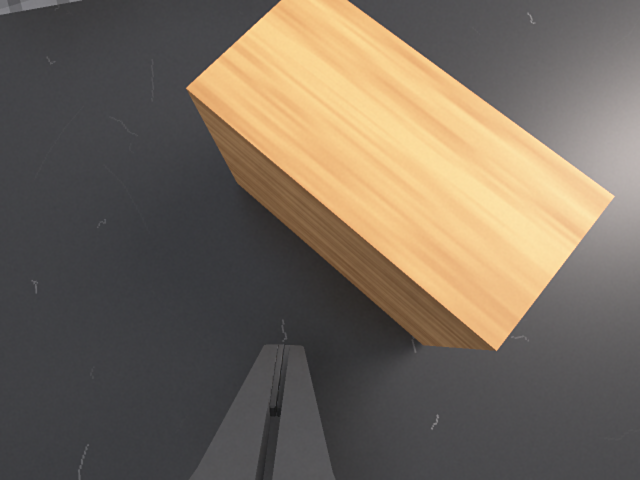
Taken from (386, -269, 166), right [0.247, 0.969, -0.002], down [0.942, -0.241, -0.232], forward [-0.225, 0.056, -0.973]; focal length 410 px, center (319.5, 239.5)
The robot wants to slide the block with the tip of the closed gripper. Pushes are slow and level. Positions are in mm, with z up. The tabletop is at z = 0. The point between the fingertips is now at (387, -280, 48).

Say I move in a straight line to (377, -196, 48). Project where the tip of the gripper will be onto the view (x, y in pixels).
(554, 244)

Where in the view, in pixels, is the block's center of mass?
(375, 187)

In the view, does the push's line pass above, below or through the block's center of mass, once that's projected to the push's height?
Below it

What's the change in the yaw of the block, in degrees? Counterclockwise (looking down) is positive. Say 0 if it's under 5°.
33

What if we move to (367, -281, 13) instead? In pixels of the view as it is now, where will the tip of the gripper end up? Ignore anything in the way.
(276, 293)

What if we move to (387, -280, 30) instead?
(289, 347)

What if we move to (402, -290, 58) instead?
(253, 422)

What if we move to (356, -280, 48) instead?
(260, 244)

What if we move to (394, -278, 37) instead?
(300, 371)

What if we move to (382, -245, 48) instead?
(399, 302)

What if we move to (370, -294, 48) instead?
(222, 303)
